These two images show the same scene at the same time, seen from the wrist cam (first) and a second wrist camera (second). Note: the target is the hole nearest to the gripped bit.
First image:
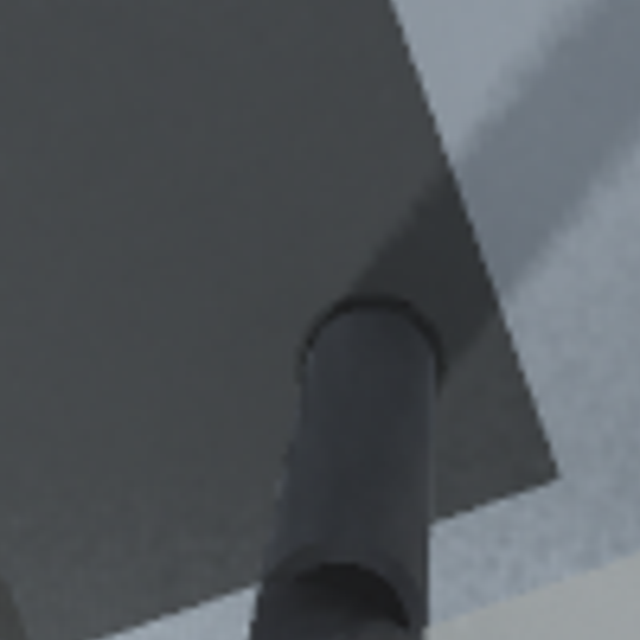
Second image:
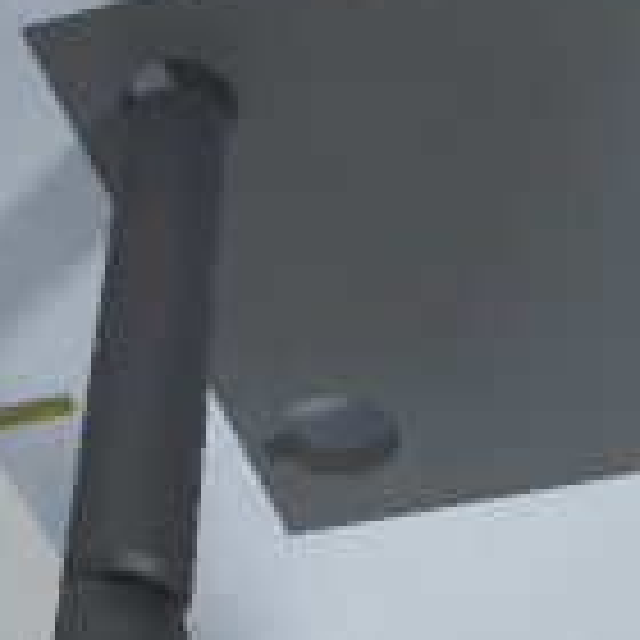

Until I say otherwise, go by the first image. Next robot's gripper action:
It's lined up and straight, so push it straight in.
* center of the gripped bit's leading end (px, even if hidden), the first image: [371, 370]
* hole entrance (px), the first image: [371, 365]
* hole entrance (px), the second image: [179, 106]
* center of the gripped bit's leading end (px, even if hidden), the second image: [177, 121]
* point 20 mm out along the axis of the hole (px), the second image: [147, 376]
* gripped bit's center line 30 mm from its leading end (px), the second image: [128, 569]
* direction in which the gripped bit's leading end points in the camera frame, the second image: [0.06, -0.68, 0.73]
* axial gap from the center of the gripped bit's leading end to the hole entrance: 0.11 cm
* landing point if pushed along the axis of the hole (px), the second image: [179, 108]
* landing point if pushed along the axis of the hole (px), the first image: [371, 363]
